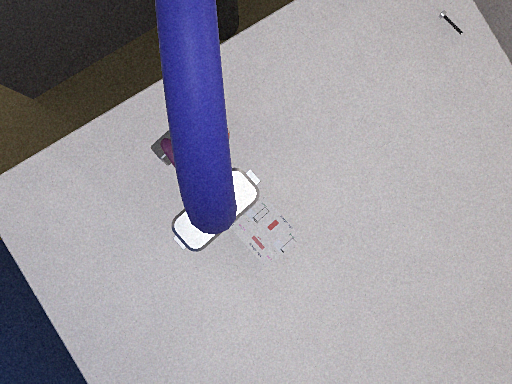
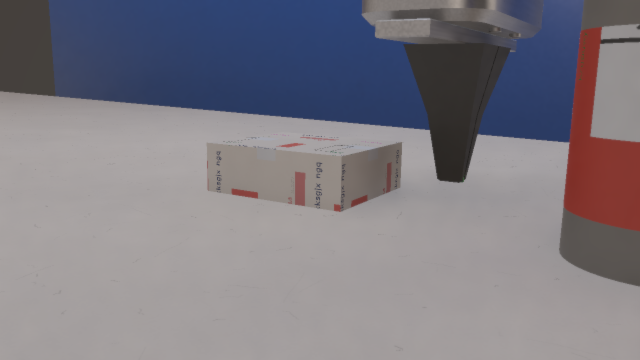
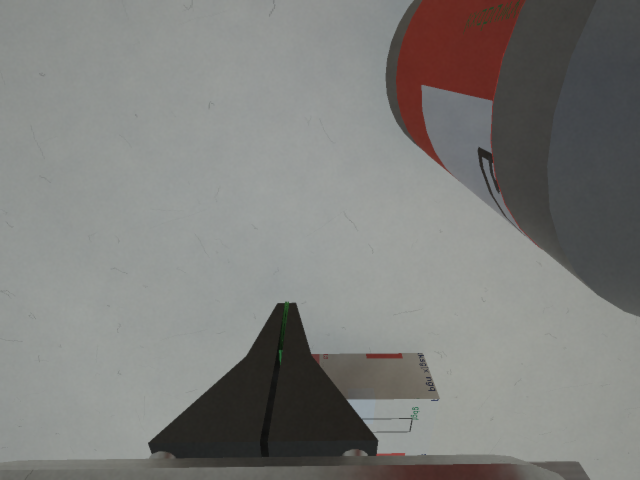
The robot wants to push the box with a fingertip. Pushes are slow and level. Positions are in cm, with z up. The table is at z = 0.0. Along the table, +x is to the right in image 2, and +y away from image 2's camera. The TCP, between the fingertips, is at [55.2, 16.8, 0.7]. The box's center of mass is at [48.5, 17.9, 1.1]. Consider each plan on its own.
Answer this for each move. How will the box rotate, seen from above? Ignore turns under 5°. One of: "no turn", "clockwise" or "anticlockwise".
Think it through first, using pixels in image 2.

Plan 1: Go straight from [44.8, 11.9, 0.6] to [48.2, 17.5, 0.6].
Center of mass: [306, 165]
Path: [201, 204] to [299, 178]
Looking along the push, its line passes 0.1 cm left of the center of mass.
That leaves almost no lever to turn it.
Answer: no turn

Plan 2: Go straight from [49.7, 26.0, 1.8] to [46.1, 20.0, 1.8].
Center of mass: [306, 165]
Path: [329, 134] to [259, 145]
Looking along the push, its line passes 3.2 cm right of the center of mass.
Pushing on the right turns it counterclockwise.
Answer: anticlockwise

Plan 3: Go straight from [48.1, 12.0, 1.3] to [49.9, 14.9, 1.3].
Center of mass: [306, 165]
Path: [290, 185] to [336, 172]
Looking along the push, its line passes 2.7 cm right of the center of mass.
Pushing on the right turns it counterclockwise.
Answer: anticlockwise

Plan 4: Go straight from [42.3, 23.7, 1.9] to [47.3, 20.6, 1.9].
Center of mass: [306, 165]
Path: [200, 135] to [283, 143]
Looking along the push, its line passes 1.7 cm left of the center of mass.
Pushing on the left turns it clockwise.
Answer: clockwise

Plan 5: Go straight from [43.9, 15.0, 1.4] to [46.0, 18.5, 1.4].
Center of mass: [306, 165]
Path: [196, 169] to [255, 157]
Looking along the push, its line passes 2.5 cm left of the center of mass.
Pushing on the left turns it clockwise.
Answer: clockwise
